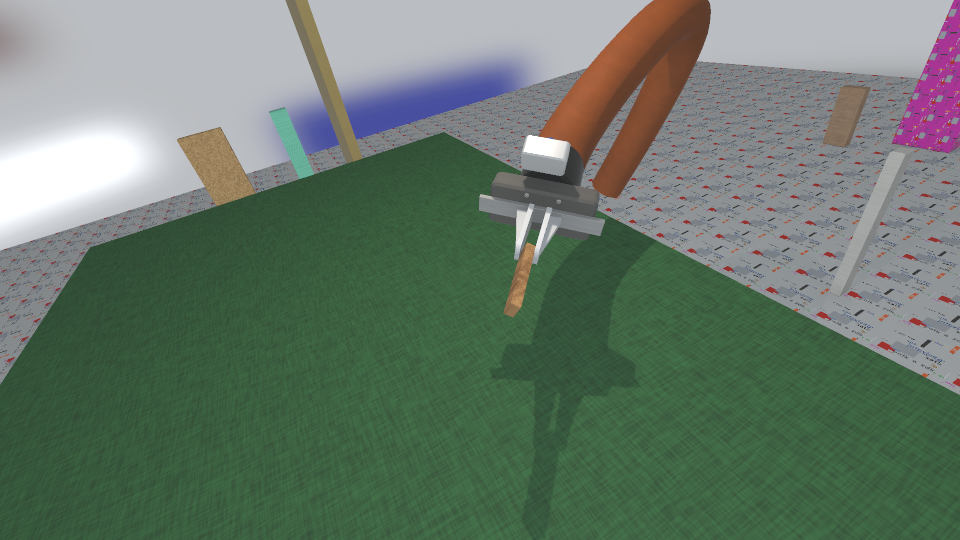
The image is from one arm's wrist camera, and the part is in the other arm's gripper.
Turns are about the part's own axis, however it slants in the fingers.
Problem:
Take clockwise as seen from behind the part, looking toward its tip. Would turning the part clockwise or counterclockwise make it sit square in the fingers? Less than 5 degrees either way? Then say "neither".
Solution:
clockwise
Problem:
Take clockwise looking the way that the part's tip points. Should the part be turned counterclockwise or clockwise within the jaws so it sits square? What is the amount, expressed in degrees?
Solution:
clockwise, 17.5 degrees
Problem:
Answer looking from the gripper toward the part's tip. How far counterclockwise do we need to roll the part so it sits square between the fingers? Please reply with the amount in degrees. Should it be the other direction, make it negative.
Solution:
-17.5
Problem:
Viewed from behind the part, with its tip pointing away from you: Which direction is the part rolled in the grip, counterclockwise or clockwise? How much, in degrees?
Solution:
counterclockwise, 17.5 degrees
